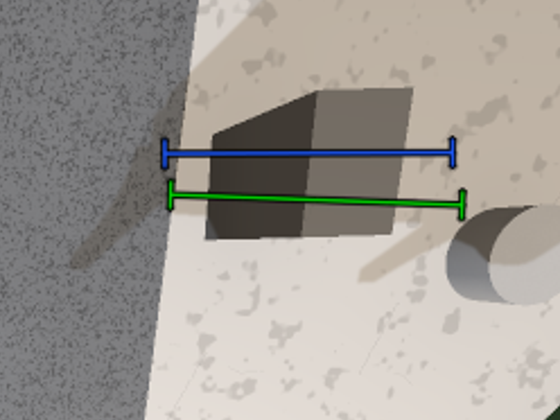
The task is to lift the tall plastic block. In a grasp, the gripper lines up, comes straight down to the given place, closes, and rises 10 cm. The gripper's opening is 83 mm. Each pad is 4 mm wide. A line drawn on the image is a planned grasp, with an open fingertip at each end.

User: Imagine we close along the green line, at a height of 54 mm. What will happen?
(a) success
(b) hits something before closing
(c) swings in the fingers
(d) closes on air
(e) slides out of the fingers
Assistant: a
